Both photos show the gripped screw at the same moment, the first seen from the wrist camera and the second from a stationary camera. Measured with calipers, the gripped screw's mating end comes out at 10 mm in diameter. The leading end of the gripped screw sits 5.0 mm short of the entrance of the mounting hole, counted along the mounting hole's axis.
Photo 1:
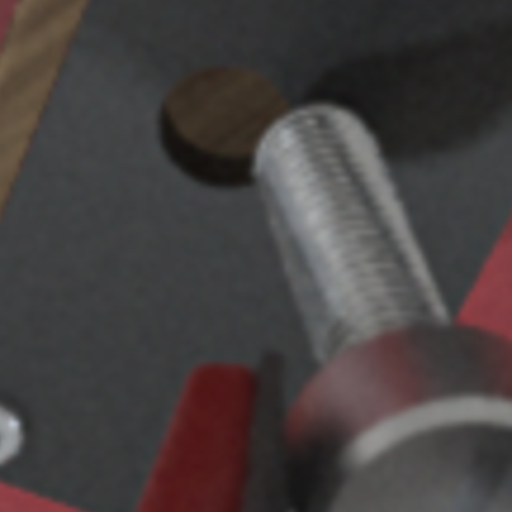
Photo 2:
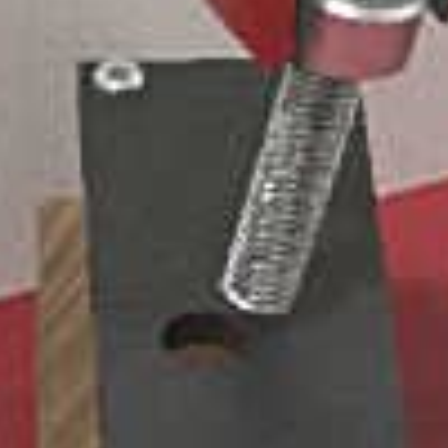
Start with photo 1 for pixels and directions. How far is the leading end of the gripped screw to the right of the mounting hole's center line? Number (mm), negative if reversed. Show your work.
Tip at [314, 158], mounting hole at [226, 128]
Gap along the axis ≈ 5.0 mm
Pushed straight in, it lands at [317, 129]
Its miss has a component of 90.7 px to the right
Scale that way ≈ 12.24 px/mm
Offset = 90.7 / 12.24 = 7.4 mm
So: +7.4
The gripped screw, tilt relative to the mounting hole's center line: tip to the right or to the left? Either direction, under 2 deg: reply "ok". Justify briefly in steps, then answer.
Tip at [314, 158]
30 mm back along its center line: [390, 362]
If it were straight, that would be at [295, 363]
The difference has a component of 93.9 px to the right
At about 14.4 px/mm, that's 93.9 / 14.4 = 6.5 mm
Its tail end leans asin(6.5 / 30) = 13° that way, so its tip points to the left
So: Left
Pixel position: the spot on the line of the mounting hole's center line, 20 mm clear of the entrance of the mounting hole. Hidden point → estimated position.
[205, 252]
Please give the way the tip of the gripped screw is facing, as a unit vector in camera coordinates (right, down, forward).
[-0.22, -0.50, 0.84]
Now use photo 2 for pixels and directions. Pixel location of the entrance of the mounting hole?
[204, 338]
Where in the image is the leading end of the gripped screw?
[257, 293]
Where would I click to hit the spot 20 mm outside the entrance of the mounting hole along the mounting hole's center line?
[211, 220]
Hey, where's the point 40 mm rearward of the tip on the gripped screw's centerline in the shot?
[336, 38]
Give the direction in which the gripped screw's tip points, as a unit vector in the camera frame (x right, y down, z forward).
[-0.17, 0.76, 0.63]
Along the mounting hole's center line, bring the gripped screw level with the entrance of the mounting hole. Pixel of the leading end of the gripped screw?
[255, 323]
